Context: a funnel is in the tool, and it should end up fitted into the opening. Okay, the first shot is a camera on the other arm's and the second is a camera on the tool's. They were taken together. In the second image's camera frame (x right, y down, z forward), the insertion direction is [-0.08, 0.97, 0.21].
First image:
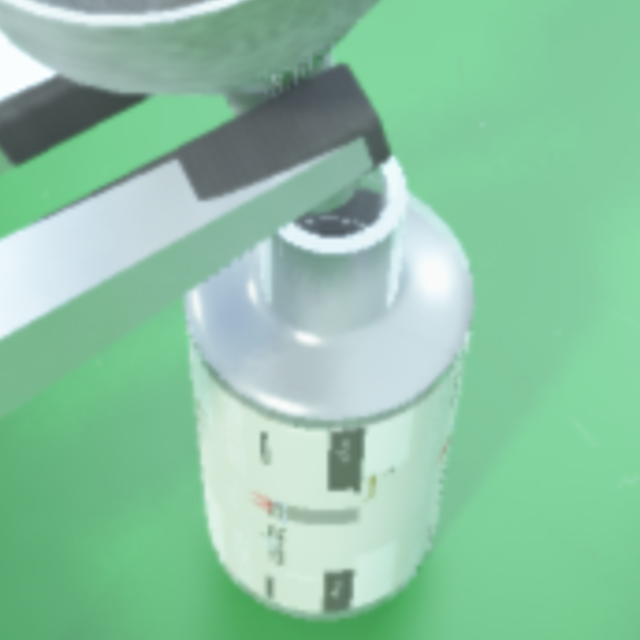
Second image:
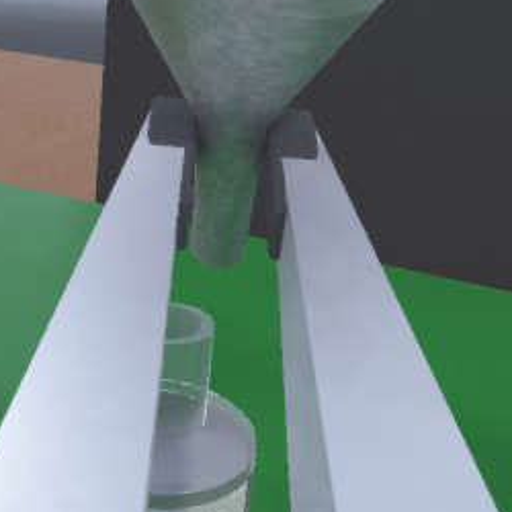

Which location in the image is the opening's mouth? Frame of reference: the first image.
(332, 190)

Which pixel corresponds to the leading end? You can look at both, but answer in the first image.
(318, 174)

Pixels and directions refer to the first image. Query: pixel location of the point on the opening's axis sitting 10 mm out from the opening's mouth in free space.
(334, 143)

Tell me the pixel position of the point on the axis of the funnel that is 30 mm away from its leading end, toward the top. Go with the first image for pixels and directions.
(257, 27)

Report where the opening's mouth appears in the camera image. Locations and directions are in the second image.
(167, 321)

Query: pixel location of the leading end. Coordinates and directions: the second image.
(217, 251)

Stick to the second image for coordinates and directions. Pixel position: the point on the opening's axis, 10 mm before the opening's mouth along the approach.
(171, 273)

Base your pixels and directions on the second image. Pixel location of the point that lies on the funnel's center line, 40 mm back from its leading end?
(240, 50)

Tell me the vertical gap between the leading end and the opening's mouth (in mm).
17.6 mm

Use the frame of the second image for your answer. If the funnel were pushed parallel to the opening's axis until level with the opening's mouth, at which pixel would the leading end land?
(209, 339)

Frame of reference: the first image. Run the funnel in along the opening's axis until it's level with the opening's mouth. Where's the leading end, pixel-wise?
(316, 258)

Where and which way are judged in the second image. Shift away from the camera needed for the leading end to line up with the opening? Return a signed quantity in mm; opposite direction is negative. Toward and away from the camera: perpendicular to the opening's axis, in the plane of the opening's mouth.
5.9

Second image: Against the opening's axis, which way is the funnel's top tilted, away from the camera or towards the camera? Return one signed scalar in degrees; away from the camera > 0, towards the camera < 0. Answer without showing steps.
-13

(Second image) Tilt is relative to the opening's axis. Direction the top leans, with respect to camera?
Toward the camera.

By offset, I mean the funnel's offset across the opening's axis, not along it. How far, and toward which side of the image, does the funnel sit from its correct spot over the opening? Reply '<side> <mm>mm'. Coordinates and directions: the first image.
left 1.7mm
